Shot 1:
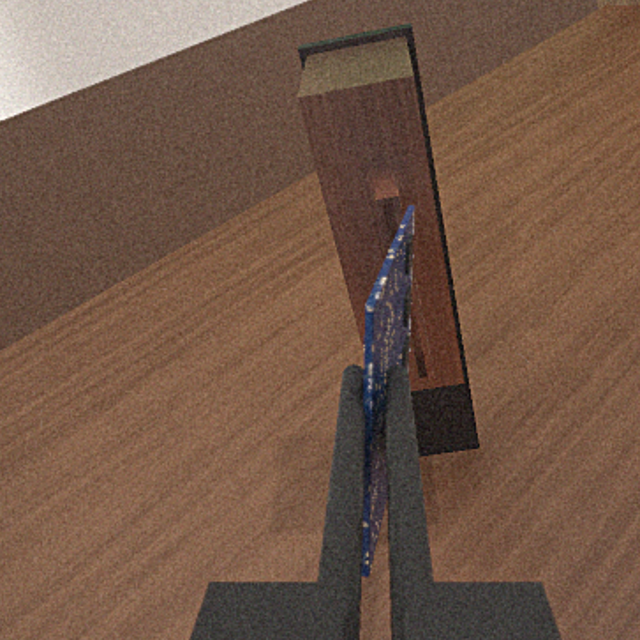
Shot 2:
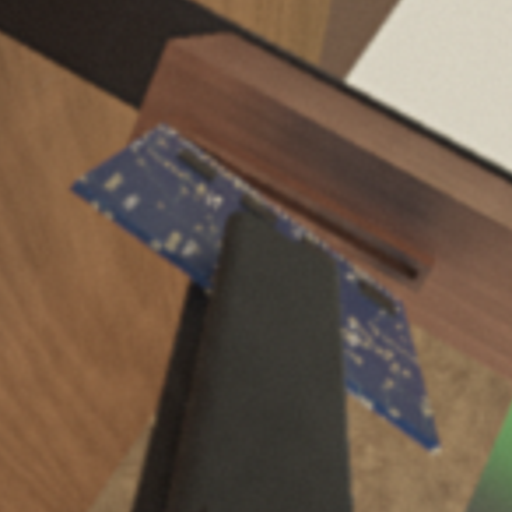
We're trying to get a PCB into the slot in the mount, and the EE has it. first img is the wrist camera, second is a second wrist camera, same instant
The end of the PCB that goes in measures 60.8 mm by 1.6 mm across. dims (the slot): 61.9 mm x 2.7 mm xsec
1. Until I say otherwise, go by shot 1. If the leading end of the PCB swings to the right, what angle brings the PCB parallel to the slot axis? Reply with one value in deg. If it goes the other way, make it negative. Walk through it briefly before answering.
Leading end at (408, 311)
50 mm back along its center line: (377, 418)
If it were straight, that would be at (421, 458)
The difference has a component of 40.1 px to the left
At about 4.82 px/mm, that's 40.1 / 4.82 = 8.3 mm
Its tail end leans asin(8.3 / 50) = 10° that way, so its leading end points to the right
So: -10
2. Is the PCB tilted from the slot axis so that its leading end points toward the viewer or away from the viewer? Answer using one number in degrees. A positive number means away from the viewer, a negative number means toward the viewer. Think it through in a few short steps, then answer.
Leading end at (408, 311)
50 mm back along its center line: (377, 418)
If it were straight, that would be at (421, 458)
The difference has a component of 36.5 px toward the viewer
At about 3.38 px/mm, that's 36.5 / 3.38 = 10.8 mm
Its tail end leans asin(10.8 / 50) = 12° that way, so its leading end points away from the viewer
So: 12
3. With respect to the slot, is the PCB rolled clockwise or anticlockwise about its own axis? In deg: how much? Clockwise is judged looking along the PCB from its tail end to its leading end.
Clockwise, 11°
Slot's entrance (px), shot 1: (407, 297)
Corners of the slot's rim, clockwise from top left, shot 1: (382, 204), (392, 203), (427, 376), (419, 378)
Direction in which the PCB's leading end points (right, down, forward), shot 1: [0.17, -0.33, 0.93]
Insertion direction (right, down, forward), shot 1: [-0.02, -0.52, 0.86]
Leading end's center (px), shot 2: (282, 215)
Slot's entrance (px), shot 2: (288, 203)
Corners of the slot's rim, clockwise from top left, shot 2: (170, 128), (420, 271), (414, 282), (165, 139)
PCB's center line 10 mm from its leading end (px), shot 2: (279, 227)
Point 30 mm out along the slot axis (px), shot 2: (237, 242)
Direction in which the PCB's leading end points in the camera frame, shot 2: [0.02, -0.17, 0.99]
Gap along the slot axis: 8.1 mm
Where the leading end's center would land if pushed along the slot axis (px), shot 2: (294, 206)
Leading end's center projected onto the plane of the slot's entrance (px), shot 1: (406, 294)
